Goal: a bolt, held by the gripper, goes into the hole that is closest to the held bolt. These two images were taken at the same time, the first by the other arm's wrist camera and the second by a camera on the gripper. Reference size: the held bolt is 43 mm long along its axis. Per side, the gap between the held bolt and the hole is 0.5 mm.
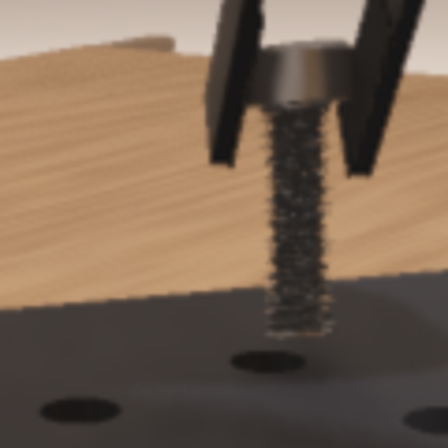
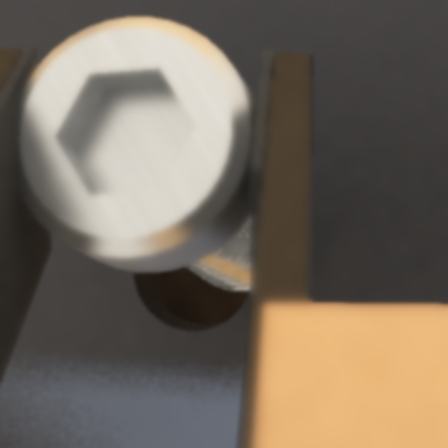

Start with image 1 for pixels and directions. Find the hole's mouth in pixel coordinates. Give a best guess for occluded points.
[267, 361]
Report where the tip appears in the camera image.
[299, 335]
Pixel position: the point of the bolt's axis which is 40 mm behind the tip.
[294, 70]
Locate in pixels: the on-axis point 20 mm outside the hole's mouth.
[275, 235]
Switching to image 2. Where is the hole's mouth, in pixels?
[193, 270]
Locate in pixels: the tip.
[243, 235]
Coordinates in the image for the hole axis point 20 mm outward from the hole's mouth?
[152, 282]
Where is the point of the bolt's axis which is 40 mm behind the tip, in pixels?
[137, 142]
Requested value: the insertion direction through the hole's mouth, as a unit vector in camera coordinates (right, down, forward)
[0.07, -0.01, 1.00]
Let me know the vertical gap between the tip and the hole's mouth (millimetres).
3.1 mm
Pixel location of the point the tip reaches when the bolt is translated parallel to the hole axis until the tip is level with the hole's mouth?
[248, 234]
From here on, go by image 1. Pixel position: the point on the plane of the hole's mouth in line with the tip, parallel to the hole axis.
[298, 353]
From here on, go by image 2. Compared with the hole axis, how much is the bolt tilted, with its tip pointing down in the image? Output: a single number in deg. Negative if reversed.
12.0
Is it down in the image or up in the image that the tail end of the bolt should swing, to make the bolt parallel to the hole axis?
down
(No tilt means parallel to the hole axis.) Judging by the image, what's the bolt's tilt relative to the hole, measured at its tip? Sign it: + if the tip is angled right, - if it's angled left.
3.1°
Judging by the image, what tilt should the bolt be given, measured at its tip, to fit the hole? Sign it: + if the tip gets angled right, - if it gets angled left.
-3.1°
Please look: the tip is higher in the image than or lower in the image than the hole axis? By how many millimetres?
higher, 3.8 mm
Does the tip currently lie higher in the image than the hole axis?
yes
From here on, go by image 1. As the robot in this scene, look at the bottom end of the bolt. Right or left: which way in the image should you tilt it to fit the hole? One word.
left
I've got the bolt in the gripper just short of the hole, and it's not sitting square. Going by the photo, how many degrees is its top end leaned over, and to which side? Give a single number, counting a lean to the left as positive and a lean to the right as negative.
5.3°
